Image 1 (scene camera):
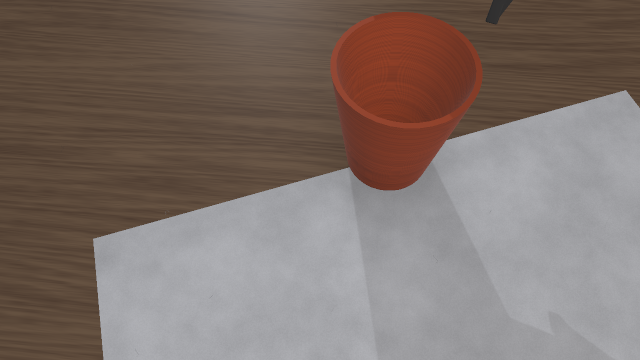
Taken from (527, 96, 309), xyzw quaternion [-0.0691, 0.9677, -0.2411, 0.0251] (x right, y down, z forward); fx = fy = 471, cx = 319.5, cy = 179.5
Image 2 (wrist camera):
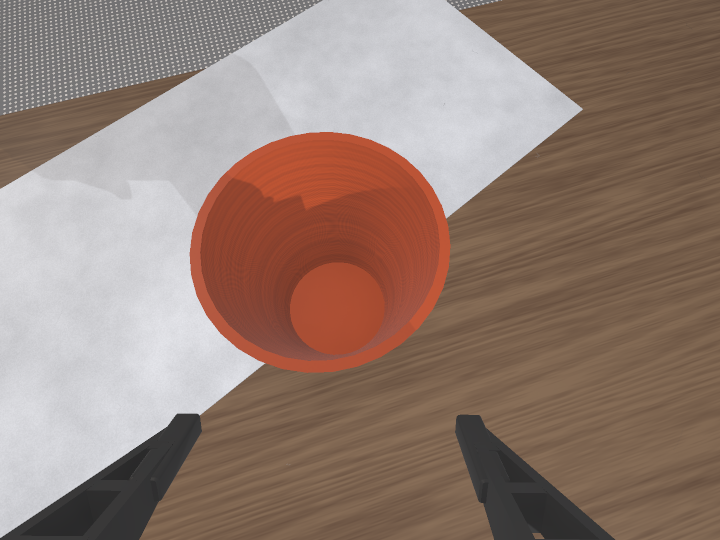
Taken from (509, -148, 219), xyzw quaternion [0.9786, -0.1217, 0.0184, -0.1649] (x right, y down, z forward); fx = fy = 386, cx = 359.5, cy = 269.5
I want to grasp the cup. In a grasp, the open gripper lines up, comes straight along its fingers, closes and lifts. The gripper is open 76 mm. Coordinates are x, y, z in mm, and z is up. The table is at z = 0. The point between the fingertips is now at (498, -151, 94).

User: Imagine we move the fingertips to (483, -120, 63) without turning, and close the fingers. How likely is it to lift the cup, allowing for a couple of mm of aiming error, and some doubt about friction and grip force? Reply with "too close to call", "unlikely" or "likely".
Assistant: unlikely
